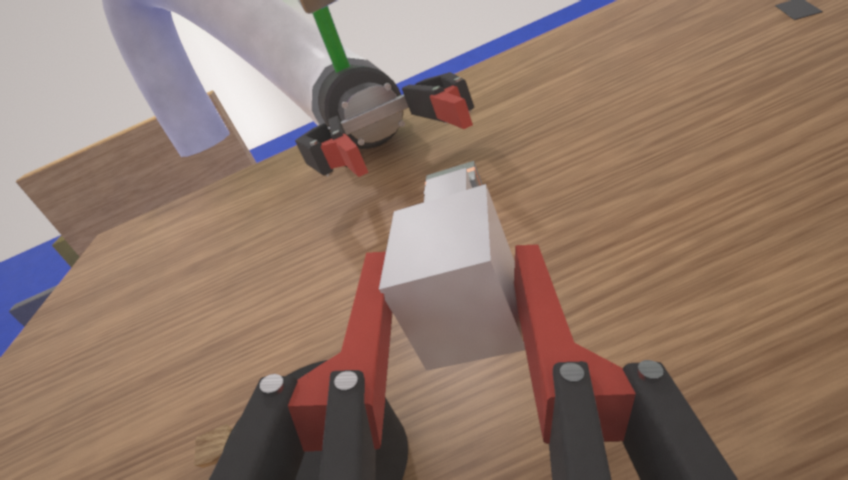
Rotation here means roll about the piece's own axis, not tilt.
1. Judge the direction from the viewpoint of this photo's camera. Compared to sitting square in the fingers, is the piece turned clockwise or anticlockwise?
Anticlockwise
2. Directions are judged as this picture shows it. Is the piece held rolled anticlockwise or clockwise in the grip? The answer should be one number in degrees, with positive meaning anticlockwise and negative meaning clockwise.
17
